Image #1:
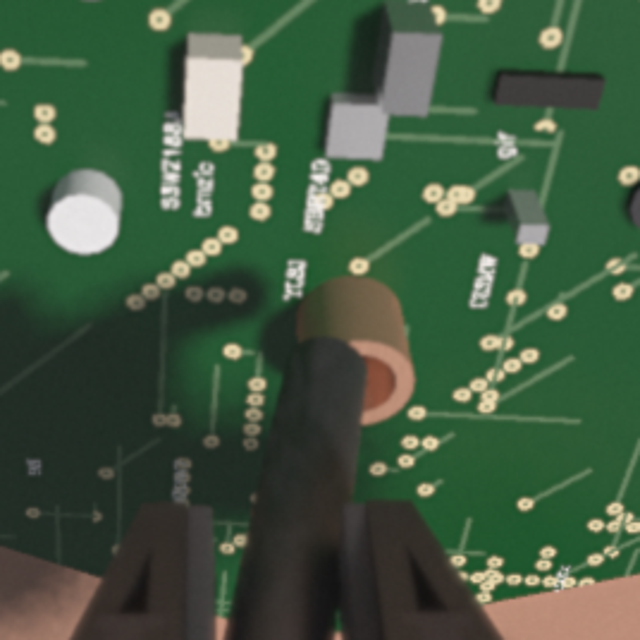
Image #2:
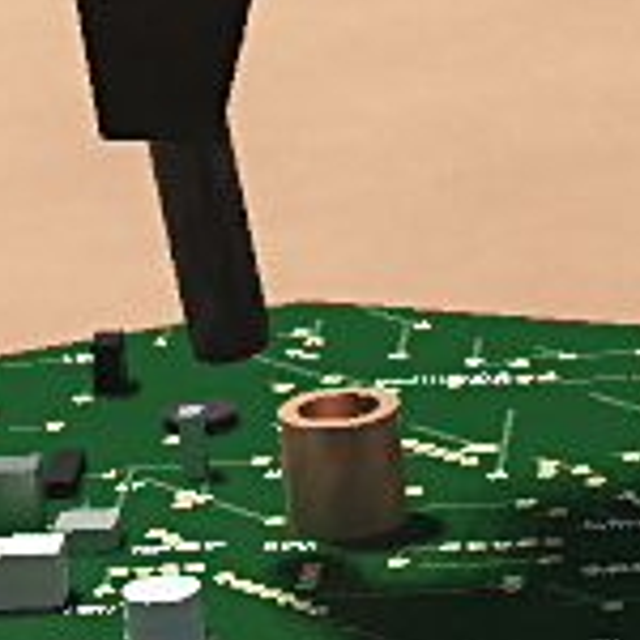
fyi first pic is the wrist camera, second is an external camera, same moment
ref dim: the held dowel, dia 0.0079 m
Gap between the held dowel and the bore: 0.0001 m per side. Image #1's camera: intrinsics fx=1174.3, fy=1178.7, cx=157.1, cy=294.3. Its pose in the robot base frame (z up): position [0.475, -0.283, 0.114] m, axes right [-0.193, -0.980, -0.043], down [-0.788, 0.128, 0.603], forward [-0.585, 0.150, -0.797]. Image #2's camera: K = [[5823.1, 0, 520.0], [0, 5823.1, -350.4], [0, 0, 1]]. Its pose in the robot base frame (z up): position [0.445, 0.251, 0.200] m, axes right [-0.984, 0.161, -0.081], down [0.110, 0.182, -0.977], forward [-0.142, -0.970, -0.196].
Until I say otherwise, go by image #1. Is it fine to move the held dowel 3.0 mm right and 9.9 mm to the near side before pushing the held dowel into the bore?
Not yet. That move goes the wrong way. Swing the held dowel's rear end 9° right and 6° to the far side, pivoting on its leading end. Shift the held dowel 3.0 mm right and 9.9 mm to the far side. Then slide it straight in.
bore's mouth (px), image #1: (357, 384)
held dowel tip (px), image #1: (326, 370)
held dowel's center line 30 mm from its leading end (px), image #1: (285, 603)
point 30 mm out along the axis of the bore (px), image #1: (390, 617)
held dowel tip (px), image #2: (231, 343)
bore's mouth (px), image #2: (338, 407)
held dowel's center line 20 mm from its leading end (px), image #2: (193, 158)
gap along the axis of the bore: 8.6 mm
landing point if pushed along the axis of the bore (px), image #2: (239, 429)
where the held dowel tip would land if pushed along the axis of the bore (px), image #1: (319, 314)
